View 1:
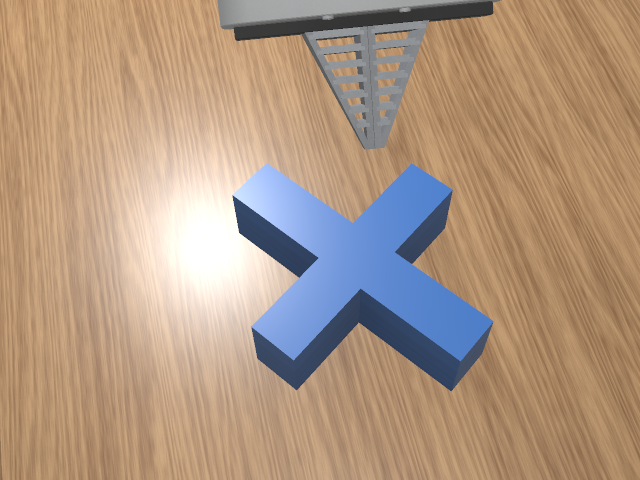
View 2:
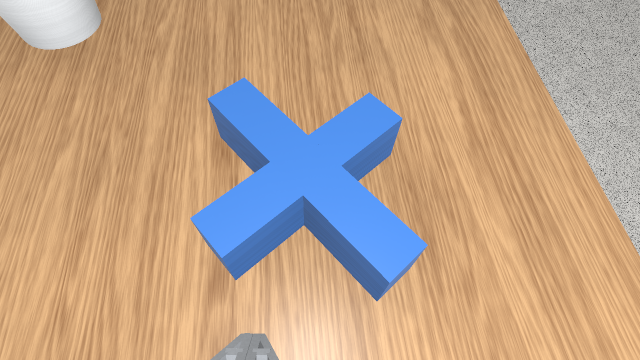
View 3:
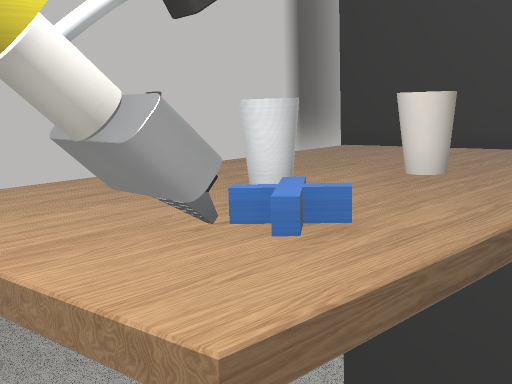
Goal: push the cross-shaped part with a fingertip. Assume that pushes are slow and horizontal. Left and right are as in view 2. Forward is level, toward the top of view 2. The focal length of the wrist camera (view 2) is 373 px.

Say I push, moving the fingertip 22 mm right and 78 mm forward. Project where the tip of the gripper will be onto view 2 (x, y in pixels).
[312, 171]

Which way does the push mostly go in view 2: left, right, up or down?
up

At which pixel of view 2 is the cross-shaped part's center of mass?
[305, 181]

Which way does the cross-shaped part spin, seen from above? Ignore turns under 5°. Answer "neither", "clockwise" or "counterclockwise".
neither
